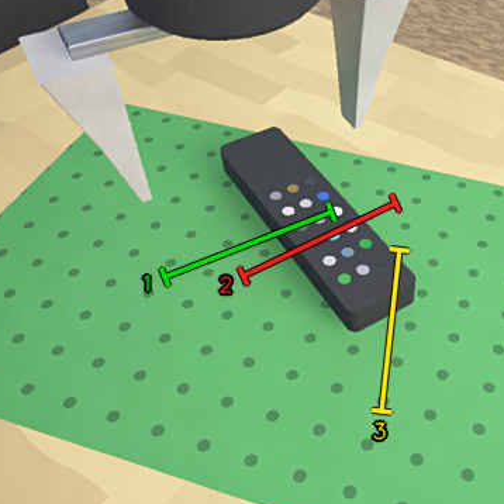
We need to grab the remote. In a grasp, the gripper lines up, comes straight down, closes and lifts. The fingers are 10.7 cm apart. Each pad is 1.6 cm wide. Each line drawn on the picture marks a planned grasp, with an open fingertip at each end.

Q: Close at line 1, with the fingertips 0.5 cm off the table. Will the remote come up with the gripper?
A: No.
